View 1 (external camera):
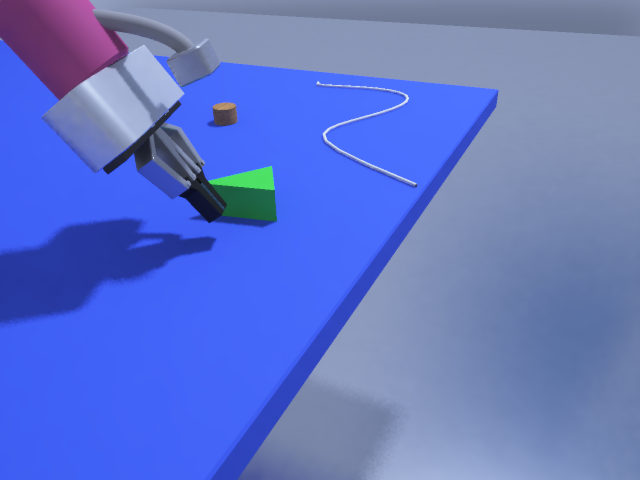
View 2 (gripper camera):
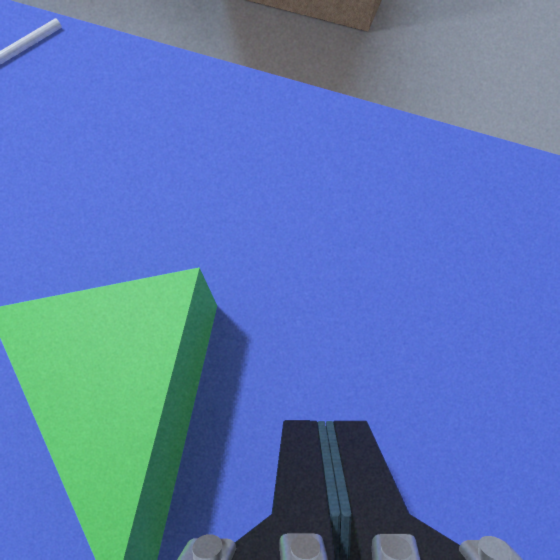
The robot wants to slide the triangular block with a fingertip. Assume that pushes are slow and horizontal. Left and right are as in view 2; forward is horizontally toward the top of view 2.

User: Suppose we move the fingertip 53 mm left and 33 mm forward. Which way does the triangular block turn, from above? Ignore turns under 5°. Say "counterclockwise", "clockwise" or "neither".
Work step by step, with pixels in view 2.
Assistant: The push goes from (324, 447) to (131, 322).
In view 2, it goes mostly left.
The center of mass is at (123, 384). Projected to the push's height, it's at (112, 379).
The push's line passes above the center of mass.
Pushing left, above the center of mass, turns it counterclockwise.
Answer: counterclockwise

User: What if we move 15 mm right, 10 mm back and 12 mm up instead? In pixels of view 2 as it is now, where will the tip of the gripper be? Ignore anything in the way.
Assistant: (400, 494)

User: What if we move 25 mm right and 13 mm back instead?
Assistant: (432, 503)
